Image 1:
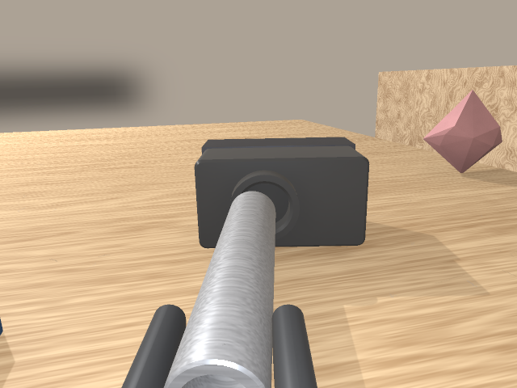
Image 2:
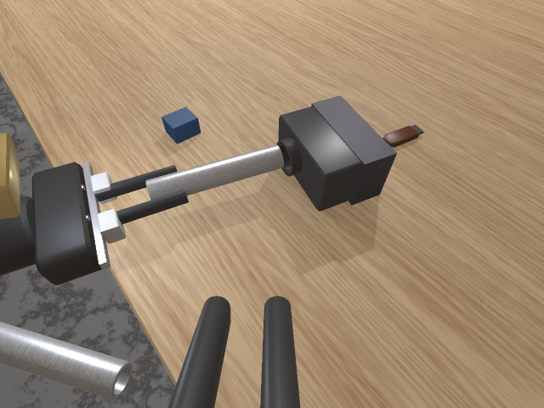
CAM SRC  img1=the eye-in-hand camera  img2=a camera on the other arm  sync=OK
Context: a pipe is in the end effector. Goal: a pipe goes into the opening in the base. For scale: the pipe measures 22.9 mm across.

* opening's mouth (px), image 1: (264, 209)
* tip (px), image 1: (252, 213)
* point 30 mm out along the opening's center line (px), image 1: (265, 230)
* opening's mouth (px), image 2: (284, 158)
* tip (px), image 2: (279, 156)
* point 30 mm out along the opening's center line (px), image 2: (255, 168)
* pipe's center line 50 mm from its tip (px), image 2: (229, 170)
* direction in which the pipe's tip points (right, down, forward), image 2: [0.93, -0.29, 0.23]
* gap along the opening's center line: 2 mm
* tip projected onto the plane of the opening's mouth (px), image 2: (281, 155)
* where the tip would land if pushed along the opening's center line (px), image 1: (252, 211)
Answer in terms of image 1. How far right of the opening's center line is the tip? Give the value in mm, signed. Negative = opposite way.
-6
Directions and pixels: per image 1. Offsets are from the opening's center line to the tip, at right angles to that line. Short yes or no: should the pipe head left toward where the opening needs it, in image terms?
No
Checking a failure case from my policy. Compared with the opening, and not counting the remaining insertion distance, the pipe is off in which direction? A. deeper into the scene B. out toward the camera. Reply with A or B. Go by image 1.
A
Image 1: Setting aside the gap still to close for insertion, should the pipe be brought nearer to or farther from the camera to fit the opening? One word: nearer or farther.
nearer
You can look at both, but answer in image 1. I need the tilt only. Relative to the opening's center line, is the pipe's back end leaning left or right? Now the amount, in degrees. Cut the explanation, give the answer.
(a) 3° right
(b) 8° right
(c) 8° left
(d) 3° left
d
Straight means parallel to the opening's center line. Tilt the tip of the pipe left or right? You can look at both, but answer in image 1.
Left
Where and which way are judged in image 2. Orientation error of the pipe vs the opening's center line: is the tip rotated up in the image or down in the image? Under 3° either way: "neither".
neither
